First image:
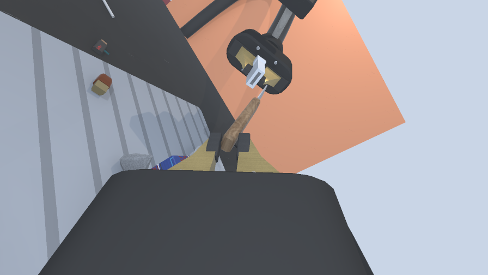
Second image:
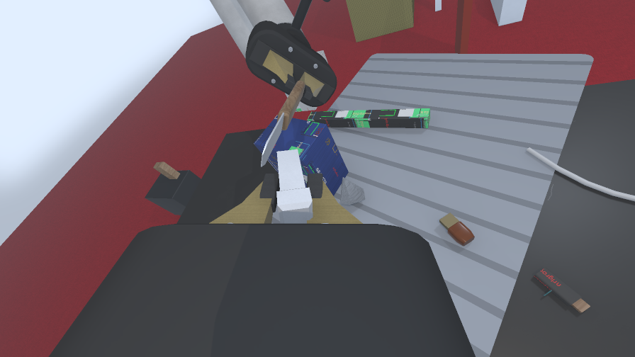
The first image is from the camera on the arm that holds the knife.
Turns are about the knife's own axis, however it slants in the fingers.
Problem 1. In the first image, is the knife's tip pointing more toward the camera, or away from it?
Away
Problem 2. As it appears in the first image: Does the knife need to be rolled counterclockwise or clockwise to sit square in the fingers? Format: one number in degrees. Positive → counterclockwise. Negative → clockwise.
+22
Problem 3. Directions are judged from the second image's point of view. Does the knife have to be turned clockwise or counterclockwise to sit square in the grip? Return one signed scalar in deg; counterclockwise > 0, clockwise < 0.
-22
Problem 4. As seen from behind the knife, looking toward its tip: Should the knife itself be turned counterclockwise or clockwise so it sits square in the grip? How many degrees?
22° counterclockwise
